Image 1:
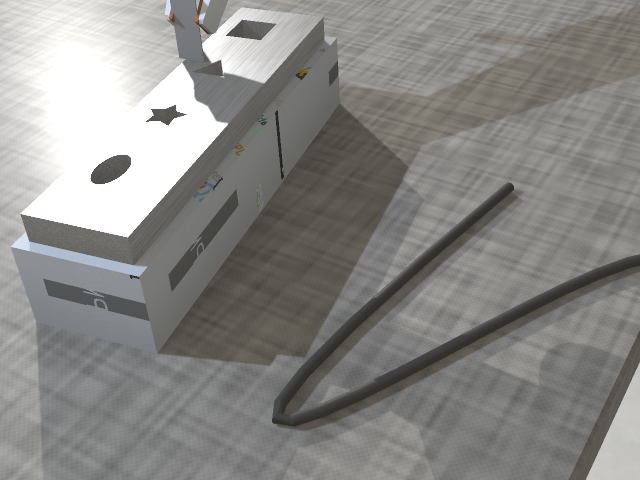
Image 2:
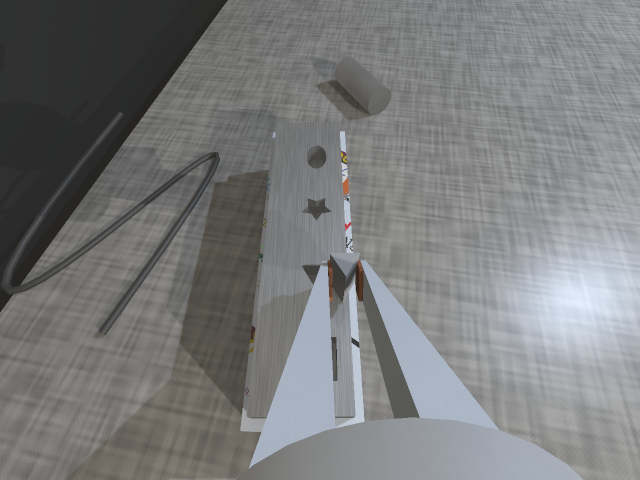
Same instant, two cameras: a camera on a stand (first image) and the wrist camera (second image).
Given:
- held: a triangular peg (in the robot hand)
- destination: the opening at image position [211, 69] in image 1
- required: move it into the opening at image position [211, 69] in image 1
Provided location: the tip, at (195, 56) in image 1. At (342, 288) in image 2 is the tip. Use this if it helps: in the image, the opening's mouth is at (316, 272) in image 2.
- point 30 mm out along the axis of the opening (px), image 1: (204, 17)
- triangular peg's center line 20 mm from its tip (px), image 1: (190, 22)
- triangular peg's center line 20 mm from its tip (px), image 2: (343, 274)
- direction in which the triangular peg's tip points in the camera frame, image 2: [0.02, 0.53, 0.85]
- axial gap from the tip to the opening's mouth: 0.1 mm
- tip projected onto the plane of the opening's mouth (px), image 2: (342, 288)
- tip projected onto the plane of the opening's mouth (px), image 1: (195, 56)

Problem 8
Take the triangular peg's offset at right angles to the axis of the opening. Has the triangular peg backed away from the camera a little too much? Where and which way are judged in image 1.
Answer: Yes

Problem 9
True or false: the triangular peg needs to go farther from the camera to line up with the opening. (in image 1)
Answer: False

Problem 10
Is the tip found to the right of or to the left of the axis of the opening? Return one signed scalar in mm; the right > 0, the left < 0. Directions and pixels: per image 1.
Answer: -7.8

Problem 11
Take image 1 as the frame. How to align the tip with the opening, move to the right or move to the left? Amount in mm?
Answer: 7.8 mm right
